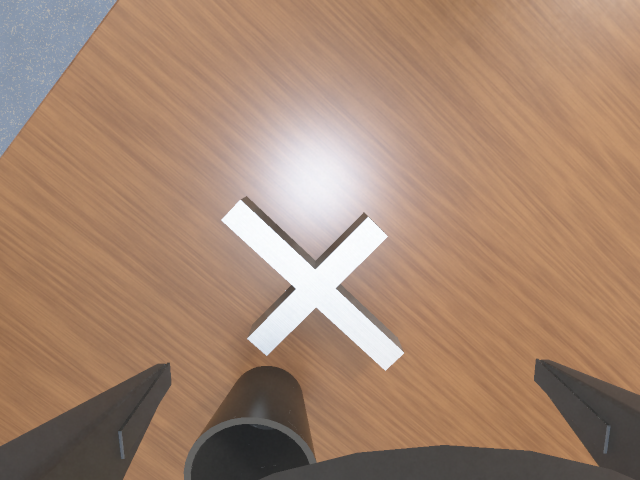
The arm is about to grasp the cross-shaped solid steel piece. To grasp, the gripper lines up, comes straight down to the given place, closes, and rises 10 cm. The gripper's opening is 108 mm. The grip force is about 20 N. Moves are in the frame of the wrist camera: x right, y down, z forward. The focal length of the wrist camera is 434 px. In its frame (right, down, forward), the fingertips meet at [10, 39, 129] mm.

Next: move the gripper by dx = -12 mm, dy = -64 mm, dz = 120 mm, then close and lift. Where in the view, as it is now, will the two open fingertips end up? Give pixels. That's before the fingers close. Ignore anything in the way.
[222, 196] and [411, 195]

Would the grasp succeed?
No
